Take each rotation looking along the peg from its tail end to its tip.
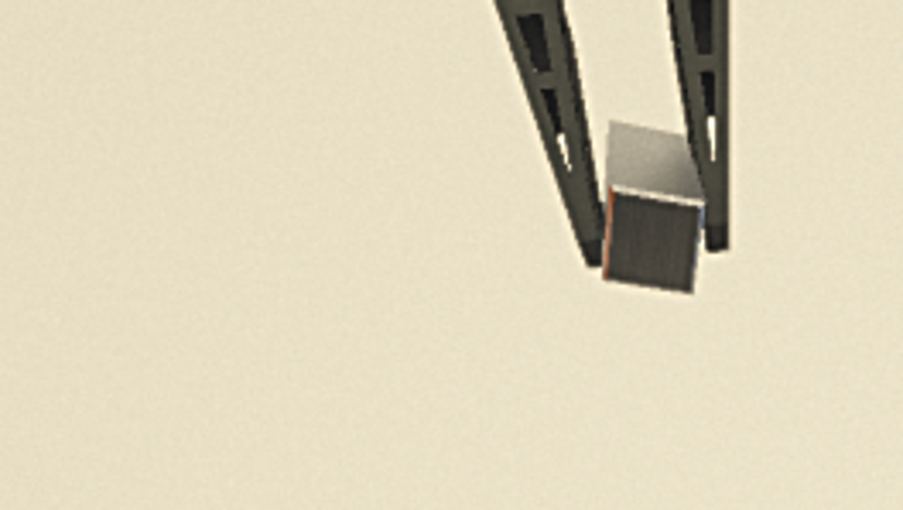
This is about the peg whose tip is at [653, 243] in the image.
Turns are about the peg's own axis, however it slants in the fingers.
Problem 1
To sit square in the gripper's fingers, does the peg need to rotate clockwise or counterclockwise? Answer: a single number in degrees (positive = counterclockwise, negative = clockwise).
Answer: -17
